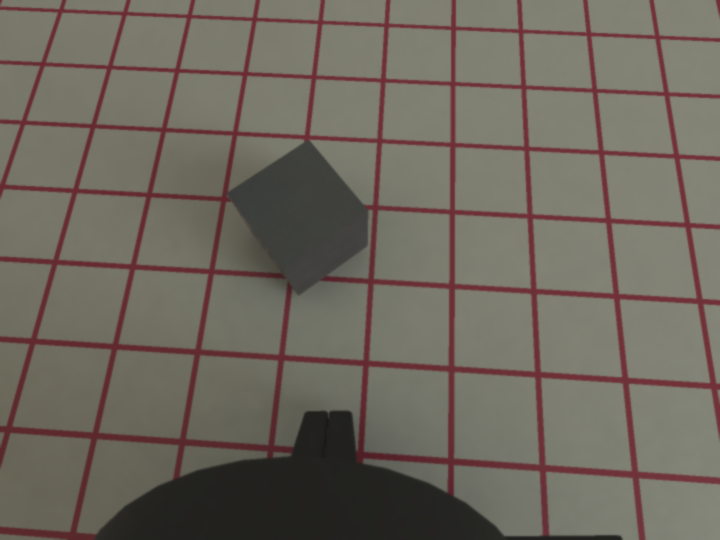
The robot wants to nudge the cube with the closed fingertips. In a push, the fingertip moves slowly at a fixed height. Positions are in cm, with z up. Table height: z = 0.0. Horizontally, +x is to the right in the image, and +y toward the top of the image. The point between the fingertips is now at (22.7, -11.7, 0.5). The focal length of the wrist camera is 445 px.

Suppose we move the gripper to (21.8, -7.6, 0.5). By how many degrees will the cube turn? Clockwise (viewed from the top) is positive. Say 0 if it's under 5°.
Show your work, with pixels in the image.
The push goes from (328, 415) to (303, 273).
In the image, it goes mostly up.
The center of mass is at (303, 222). Projected to the push's height, it's at (307, 233).
The push's line passes left of the center of mass.
Pushing up, left of the center of mass, turns it clockwise.
Answer: 7

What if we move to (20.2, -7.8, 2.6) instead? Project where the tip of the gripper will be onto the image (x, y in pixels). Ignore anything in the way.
(229, 258)
